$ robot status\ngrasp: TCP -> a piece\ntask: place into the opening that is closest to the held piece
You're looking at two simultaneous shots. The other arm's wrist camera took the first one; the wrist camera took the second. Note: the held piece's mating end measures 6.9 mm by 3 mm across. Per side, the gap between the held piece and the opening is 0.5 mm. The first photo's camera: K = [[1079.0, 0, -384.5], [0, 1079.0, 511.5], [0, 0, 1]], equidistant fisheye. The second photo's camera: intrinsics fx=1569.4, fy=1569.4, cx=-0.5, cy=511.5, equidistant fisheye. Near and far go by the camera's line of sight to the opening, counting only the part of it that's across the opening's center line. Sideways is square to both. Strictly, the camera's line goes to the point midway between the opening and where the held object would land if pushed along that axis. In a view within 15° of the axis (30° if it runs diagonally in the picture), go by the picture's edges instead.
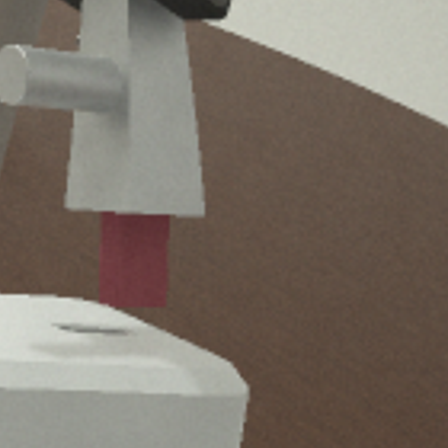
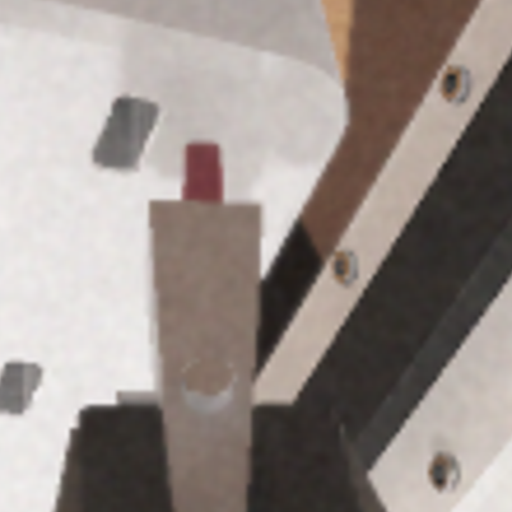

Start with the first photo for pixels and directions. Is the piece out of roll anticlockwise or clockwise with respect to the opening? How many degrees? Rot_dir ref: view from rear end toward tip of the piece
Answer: 18.0 deg anticlockwise
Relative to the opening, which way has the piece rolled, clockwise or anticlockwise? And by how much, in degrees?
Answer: 18.0 deg anticlockwise
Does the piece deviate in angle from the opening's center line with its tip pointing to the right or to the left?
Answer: Right
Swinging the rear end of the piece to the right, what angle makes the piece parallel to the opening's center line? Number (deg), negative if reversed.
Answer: 3.7
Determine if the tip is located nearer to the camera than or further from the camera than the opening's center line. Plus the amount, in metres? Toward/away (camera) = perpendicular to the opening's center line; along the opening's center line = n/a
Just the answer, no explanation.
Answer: 0.005 m nearer
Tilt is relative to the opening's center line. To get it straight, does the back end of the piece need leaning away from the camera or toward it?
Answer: Toward the camera
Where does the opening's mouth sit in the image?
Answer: x=94, y=328
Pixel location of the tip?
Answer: x=132, y=305
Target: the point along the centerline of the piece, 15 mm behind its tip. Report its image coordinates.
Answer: x=135, y=143
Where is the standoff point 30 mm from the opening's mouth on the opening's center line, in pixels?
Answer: x=114, y=22
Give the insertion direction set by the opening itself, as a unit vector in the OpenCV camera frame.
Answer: [0.00, 0.94, 0.35]
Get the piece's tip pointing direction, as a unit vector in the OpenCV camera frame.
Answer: [0.04, 0.96, 0.29]
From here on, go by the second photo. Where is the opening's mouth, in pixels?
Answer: x=125, y=136
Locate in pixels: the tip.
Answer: x=201, y=172
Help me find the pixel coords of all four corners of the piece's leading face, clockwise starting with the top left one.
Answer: x=184, y=140, x=221, y=141, x=217, y=203, x=181, y=202
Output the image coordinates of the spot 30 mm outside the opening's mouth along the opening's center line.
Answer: x=147, y=421
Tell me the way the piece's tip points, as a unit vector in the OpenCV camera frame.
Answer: [0.07, -0.82, 0.56]
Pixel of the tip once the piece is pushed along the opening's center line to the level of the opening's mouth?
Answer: x=197, y=144
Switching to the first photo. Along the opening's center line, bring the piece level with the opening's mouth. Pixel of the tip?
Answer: x=128, y=342
